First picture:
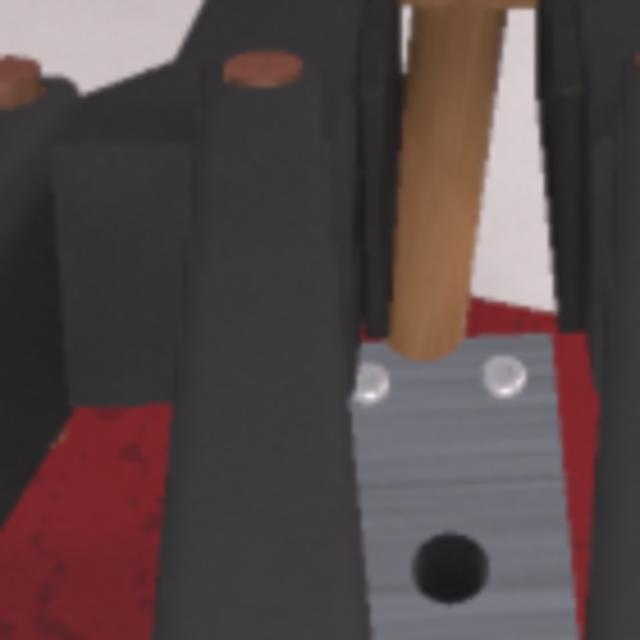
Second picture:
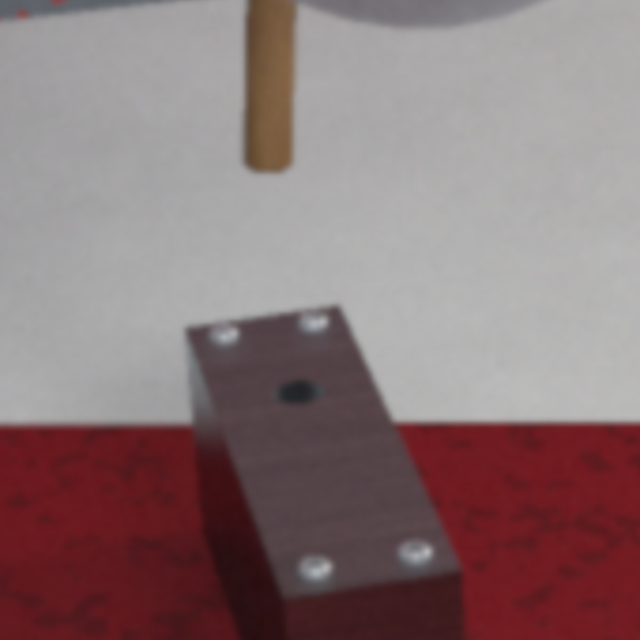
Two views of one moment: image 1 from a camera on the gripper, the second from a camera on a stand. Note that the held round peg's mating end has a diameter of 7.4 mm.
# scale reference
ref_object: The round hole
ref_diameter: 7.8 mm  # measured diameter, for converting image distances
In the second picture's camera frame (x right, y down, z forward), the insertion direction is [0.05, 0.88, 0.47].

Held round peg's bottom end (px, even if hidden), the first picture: (422, 330)
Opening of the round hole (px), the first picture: (450, 568)
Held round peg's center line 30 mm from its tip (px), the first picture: (449, 96)
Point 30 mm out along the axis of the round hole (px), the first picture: (445, 398)
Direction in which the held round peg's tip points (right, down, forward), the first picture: [-0.09, 0.74, 0.66]
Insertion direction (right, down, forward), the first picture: [0.01, 0.72, 0.70]
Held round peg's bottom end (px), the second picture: (267, 166)
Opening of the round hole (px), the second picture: (298, 392)
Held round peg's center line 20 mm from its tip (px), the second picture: (270, 38)
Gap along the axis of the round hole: 37.4 mm
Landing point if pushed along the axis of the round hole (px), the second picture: (284, 387)
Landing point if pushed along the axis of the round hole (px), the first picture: (431, 548)
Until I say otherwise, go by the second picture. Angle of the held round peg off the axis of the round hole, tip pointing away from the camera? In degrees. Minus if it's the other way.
-3
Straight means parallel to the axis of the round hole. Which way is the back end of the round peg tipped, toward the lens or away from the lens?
Away from the lens
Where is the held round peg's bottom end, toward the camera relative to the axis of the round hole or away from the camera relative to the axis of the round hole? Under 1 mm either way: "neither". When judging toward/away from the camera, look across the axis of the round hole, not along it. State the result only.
Away
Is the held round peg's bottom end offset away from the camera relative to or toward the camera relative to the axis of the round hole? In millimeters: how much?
Away, 1.9 mm
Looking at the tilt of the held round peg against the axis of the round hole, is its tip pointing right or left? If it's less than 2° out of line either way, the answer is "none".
Left
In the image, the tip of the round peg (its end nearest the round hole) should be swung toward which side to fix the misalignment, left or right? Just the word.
right
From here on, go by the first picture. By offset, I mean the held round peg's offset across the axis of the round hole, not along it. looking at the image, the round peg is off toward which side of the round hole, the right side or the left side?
the left side
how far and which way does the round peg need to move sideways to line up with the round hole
1.8 mm right
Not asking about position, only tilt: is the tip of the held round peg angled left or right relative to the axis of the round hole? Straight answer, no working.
Left
